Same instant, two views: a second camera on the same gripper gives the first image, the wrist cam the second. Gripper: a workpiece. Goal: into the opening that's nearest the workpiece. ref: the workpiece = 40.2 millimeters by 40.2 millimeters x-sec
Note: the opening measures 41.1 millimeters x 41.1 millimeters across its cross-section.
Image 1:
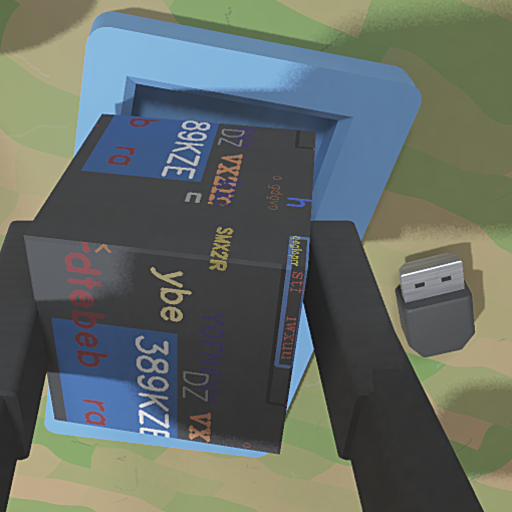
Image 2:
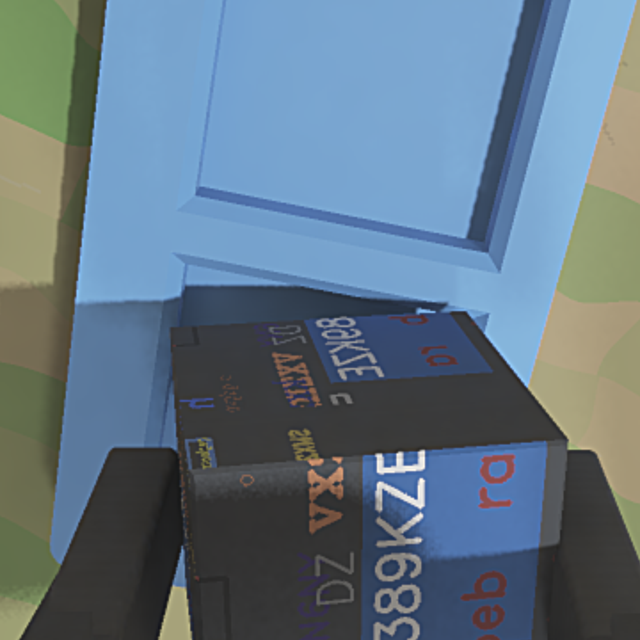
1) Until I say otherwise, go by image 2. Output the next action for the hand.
Swing the workpiece's tail end 10.7 degrees to the left, pivoting on its leading end. Roll it 10.8 degrees clockwise, as seen from its tail end. Move the workpiece 2.8 mm to the left. Then push it straight in.
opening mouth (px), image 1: (216, 195)
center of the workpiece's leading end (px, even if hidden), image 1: (204, 212)
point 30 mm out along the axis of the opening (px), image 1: (224, 283)
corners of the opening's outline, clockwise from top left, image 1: (135, 87), (340, 124), (282, 283), (108, 256)
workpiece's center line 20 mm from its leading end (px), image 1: (187, 271)
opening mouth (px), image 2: (303, 426)
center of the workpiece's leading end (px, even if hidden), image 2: (321, 451)
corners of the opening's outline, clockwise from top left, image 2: (183, 268), (472, 323), (410, 567), (146, 522)
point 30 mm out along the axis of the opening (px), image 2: (293, 530)
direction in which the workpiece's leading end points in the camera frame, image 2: [-0.21, -0.42, 0.89]
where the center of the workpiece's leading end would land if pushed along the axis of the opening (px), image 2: (322, 429)
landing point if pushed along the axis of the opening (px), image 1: (203, 193)

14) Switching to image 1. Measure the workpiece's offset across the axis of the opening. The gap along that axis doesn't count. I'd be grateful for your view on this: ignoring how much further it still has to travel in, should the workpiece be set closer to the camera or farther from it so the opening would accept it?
farther

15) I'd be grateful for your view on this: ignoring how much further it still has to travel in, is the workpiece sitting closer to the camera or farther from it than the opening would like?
closer
